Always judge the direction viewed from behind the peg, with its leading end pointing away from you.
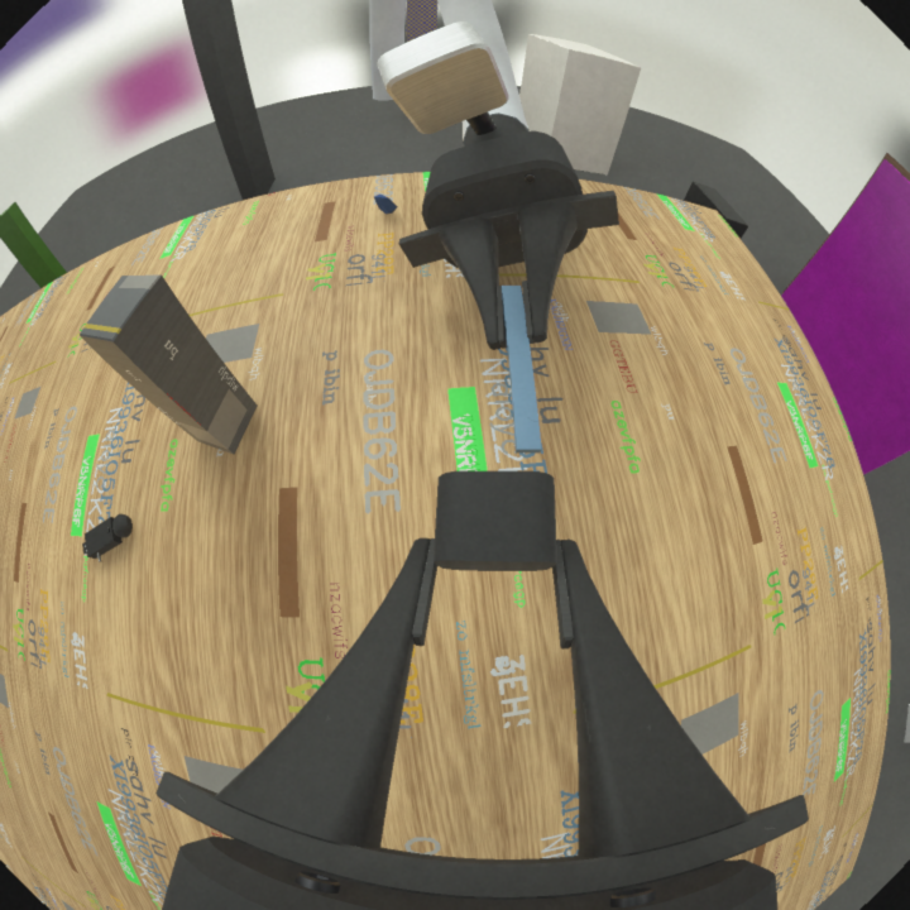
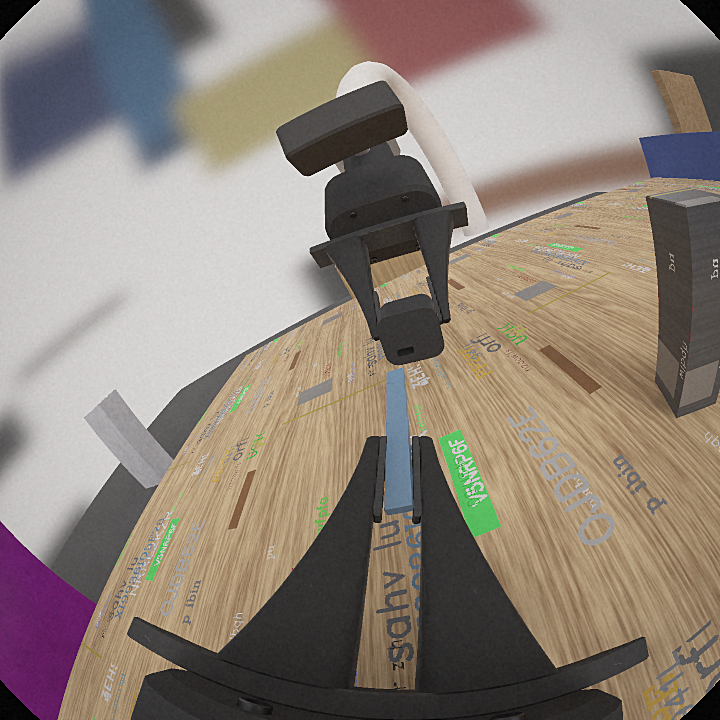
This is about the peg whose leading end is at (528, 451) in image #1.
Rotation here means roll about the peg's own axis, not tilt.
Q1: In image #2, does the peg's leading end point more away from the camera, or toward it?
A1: away
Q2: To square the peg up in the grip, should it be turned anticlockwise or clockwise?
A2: clockwise
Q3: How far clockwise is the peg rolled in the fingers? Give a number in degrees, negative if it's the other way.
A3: -19
